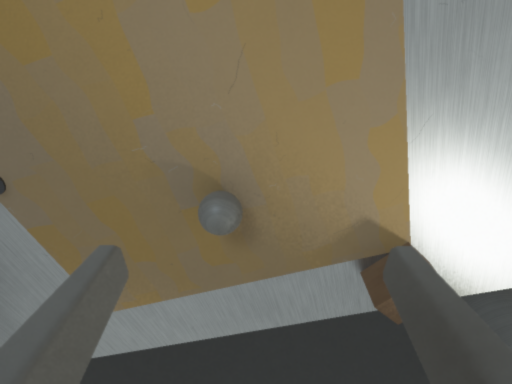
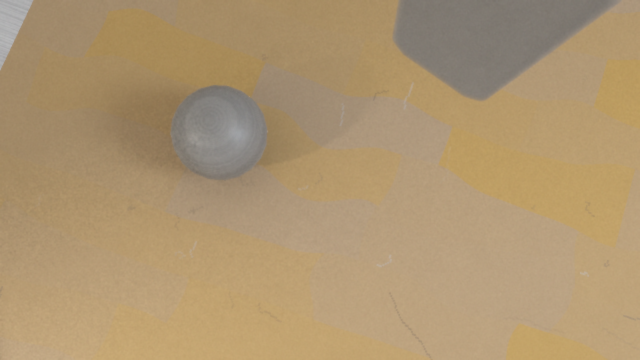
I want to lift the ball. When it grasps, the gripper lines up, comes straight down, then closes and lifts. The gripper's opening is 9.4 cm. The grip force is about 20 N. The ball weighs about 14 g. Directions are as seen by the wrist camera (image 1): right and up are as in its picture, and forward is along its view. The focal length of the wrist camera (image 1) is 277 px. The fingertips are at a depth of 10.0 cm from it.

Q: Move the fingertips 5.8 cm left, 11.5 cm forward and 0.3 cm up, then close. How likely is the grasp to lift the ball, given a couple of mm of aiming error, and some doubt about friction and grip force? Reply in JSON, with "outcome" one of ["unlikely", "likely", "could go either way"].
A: {"outcome": "could go either way"}

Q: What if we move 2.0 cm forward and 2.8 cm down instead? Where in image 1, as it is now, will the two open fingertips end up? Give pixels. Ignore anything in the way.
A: (146, 315) and (365, 315)

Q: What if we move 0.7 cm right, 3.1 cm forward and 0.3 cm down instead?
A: (171, 251) and (371, 252)

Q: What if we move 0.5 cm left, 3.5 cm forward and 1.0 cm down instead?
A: (149, 263) and (342, 264)

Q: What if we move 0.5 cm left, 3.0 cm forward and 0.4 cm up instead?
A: (144, 235) and (345, 236)
